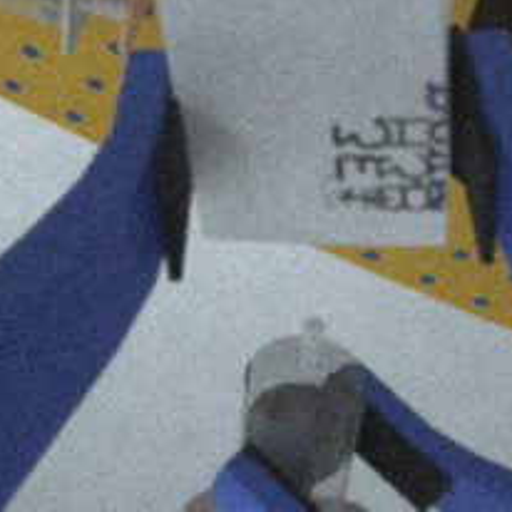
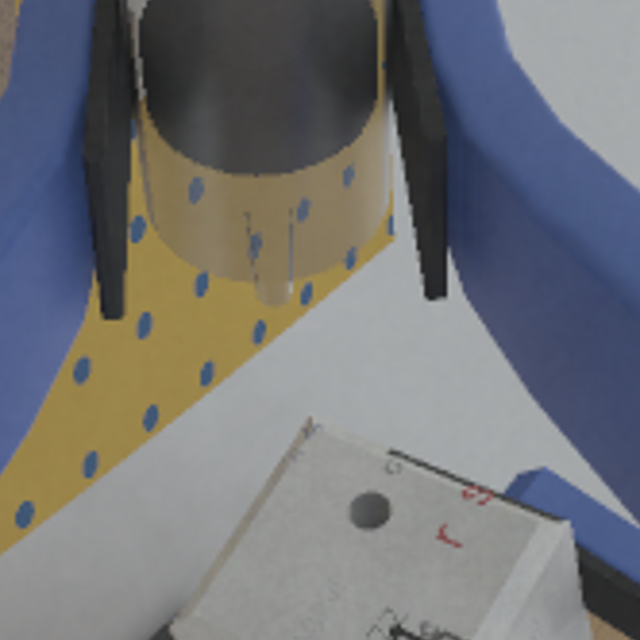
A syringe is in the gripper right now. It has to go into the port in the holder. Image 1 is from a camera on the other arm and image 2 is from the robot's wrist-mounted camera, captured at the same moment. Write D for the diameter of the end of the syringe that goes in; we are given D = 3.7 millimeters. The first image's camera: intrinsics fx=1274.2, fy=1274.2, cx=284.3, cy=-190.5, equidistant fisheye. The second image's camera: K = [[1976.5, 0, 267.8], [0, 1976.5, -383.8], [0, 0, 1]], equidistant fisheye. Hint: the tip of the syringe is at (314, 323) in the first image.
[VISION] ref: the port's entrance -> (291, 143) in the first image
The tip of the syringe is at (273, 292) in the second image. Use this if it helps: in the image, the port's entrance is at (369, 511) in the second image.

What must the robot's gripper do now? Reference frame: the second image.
Swing the syringe's rear end 10° left, pivoting on its tip. Shift the syringe 0.9 mm right and 1.5 mm to the near side. Then push it straight in.
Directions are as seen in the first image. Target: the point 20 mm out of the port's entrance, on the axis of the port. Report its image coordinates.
(304, 245)
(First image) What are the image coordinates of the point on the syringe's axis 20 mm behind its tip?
(302, 404)
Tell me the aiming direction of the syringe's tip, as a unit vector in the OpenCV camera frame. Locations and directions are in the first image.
[0.07, -0.89, -0.44]
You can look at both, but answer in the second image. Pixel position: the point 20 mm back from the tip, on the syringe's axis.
(264, 133)
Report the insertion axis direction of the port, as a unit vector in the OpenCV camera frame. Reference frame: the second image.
[0.20, 0.77, 0.61]
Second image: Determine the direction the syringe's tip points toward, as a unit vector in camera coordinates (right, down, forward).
[0.04, 0.83, 0.56]
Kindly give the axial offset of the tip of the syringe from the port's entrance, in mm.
40.5
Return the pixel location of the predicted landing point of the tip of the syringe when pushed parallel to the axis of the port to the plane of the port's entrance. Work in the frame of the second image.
(355, 502)
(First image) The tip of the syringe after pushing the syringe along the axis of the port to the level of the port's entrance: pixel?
(290, 133)
